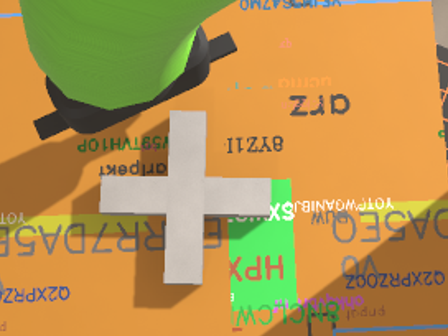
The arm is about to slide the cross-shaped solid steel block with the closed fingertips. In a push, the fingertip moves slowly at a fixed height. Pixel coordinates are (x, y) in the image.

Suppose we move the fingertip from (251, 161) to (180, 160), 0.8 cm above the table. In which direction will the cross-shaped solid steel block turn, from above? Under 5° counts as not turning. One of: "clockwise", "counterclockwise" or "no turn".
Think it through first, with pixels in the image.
In the image, it goes mostly left.
The center of mass is at (186, 196).
The push's line passes above the center of mass.
Pushing left, above the center of mass, turns it counterclockwise.
Answer: counterclockwise
